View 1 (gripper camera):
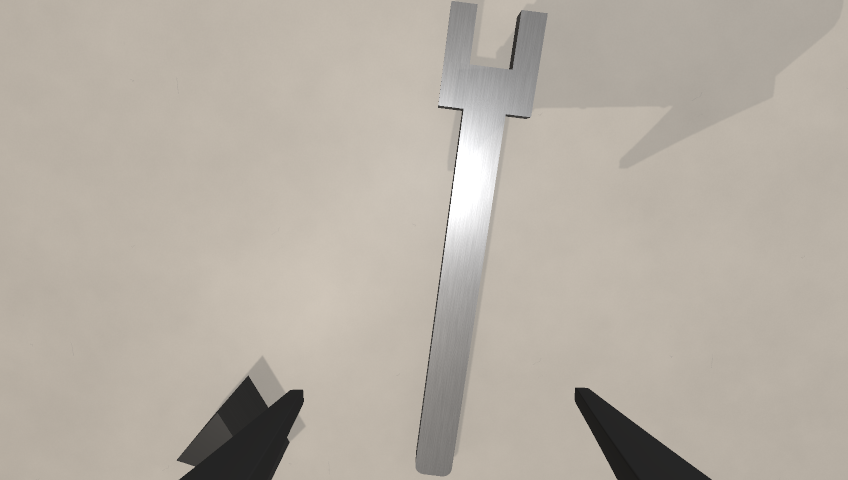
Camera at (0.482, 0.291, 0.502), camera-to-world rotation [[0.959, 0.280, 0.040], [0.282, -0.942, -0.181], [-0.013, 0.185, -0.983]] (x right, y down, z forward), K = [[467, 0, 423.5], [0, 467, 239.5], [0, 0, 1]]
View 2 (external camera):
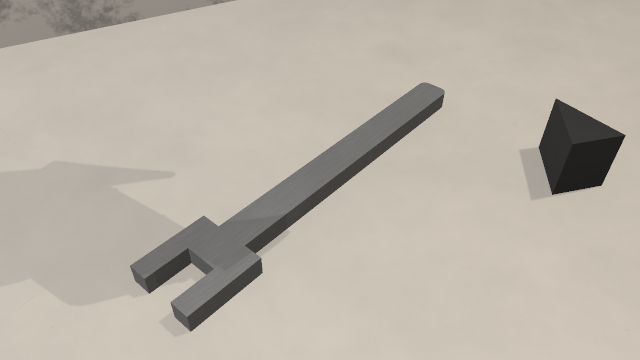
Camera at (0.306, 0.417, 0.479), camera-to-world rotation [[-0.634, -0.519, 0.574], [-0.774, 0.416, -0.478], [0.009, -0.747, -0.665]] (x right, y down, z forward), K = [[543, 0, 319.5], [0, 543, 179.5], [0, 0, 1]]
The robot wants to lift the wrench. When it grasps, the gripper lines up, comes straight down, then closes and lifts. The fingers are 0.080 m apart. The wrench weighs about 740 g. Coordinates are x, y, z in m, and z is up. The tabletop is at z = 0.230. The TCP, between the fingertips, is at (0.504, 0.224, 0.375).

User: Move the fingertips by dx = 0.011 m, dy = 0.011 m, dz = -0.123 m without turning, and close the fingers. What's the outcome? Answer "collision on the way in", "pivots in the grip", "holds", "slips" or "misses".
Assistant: misses

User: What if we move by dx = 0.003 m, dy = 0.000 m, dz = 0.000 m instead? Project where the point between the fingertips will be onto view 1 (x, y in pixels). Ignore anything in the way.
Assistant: (448, 398)

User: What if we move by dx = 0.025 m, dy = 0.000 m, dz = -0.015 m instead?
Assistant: (510, 391)
